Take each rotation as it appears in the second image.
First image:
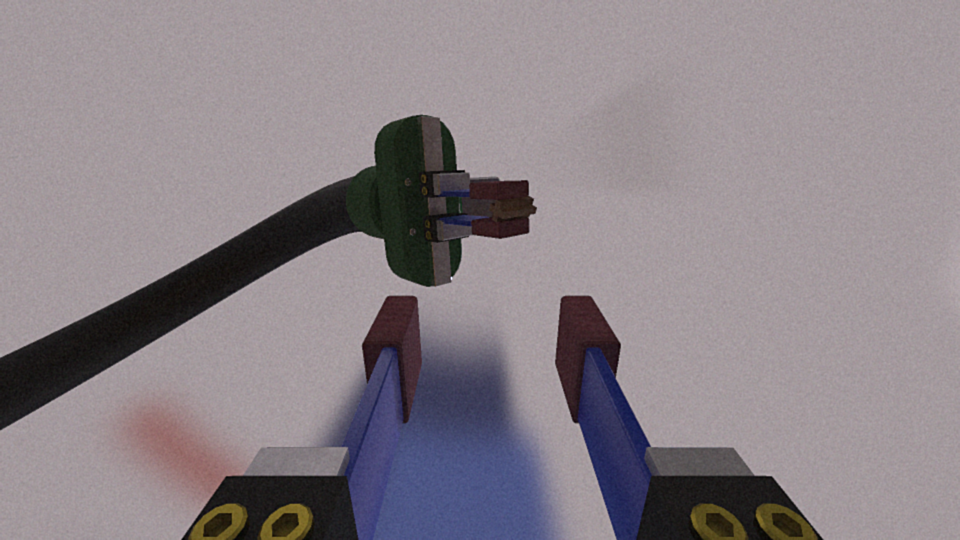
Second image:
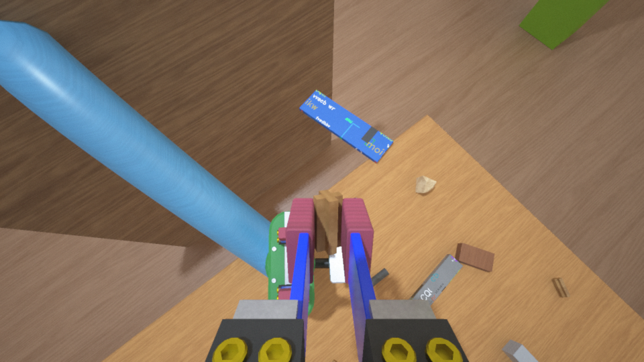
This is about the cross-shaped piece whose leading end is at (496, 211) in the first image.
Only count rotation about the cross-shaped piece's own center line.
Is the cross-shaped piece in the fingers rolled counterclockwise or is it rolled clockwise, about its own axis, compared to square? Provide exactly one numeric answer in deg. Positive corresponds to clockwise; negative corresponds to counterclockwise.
-21.1
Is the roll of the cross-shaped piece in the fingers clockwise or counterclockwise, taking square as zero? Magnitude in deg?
21.1° counterclockwise
